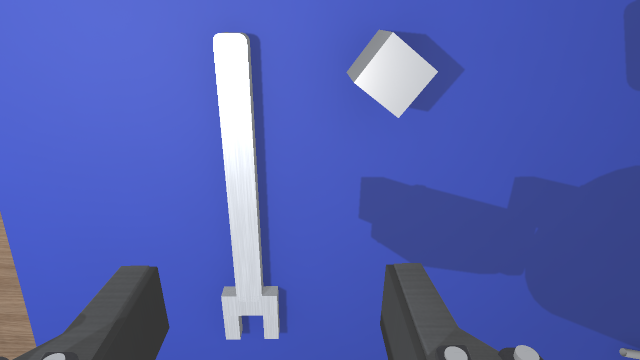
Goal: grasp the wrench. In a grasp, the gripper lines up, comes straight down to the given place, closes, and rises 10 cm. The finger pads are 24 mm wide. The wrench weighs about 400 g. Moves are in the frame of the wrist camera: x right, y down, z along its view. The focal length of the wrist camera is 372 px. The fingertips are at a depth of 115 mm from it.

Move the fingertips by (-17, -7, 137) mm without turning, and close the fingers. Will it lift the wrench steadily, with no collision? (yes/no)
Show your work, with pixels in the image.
Open fingertips: (224, 223) and (323, 222)
Their height above the table: 7 mm
Way in: clear.
The fingers overlap it by 4 mm from their tips.
Width at the pads: 18 mm
Once gripped, the pads press on it head-on.
Weight: about 400 g
Center of mass: (245, 223), 2 mm horizontally from the middle of where it's gripped
The pads can hold that.
Answer: yes

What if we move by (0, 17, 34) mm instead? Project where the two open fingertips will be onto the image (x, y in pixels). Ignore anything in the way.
(199, 313) and (368, 311)

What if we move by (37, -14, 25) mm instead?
(290, 239) and (467, 238)
